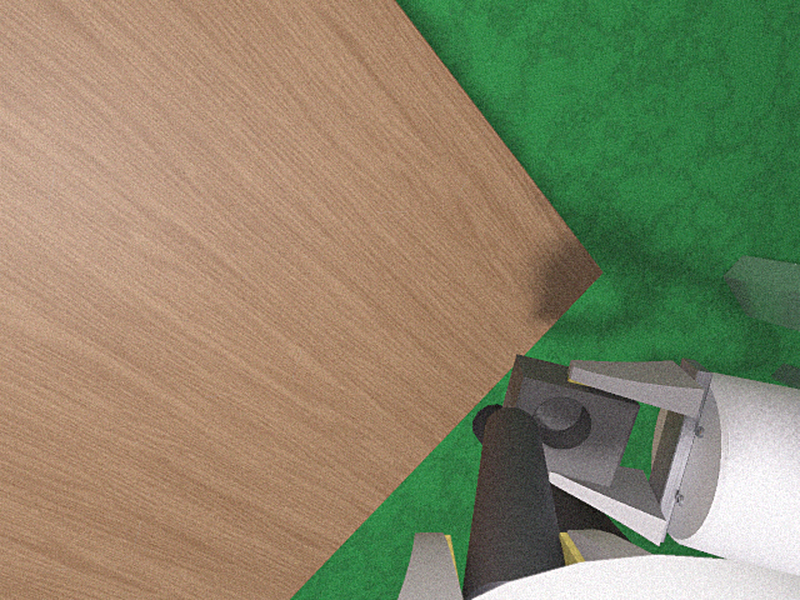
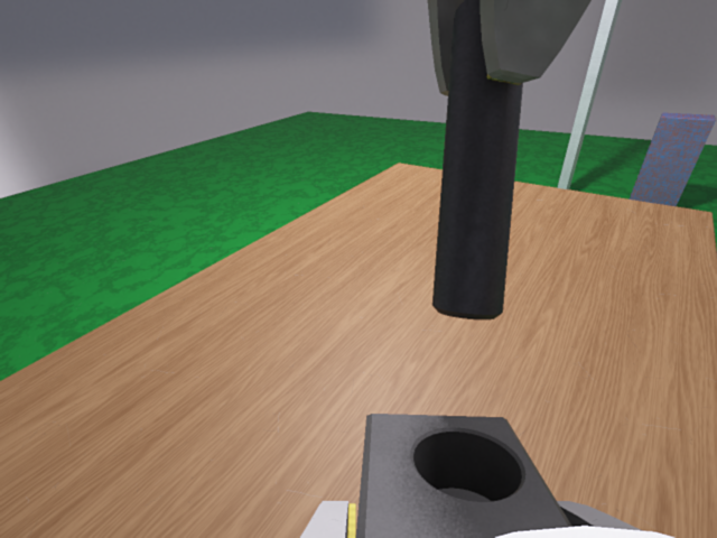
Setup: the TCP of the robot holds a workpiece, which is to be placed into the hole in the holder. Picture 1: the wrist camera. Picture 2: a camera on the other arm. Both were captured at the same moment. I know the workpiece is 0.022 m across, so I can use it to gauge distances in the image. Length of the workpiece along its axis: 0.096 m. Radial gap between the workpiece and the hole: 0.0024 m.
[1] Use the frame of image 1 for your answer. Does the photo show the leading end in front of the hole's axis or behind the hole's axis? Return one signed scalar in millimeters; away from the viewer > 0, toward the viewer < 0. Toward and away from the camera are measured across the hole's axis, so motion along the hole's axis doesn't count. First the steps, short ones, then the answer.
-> Image 1: leading end at (512, 431), hole at (562, 424)
Image 2: leading end at (466, 314), hole at (465, 459)
Let g be the gap along the axis, d the offset away from image 1's camera, and s the offset to the right in image 1
s ≈ -21.5 mm
In image 1 it looks -3.2 mm out along the axis: 0.48 g + 0.87 d + 0.09 s = -3.2
In image 2 it looks 41.7 mm out along the axis: 0.82 g - 0.4 d - 0.41 s = 41.7
Solving: g = 31.0 mm, d = -18.6 mm
Answer: -18.6
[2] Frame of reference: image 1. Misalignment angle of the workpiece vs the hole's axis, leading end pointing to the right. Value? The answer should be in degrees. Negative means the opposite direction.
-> 3
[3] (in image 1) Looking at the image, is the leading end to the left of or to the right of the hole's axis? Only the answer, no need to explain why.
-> Left
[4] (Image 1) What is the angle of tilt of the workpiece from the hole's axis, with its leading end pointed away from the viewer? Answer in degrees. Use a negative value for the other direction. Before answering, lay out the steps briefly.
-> If it were straight, the workpiece would be seen about 28° from end-on
It's seen about 23° from end-on
Its rear end leans 28 - 23 = 5° toward the viewer, so its leading end points away from the viewer
Answer: 5
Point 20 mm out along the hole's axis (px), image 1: (571, 447)
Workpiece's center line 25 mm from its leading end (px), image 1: (512, 460)
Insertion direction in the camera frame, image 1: [0.19, -0.18, 0.97]
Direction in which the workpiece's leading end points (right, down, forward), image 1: [0.26, -0.09, 0.96]
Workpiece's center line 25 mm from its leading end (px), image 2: (472, 236)
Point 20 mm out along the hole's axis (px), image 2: (468, 386)
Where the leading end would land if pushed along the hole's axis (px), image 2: (463, 404)
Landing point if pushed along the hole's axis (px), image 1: (506, 399)
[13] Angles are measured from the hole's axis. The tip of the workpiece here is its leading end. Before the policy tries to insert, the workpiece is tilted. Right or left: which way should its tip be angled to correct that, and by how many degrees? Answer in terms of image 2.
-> Right, 3 degrees
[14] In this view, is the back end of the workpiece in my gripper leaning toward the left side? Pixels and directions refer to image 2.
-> No
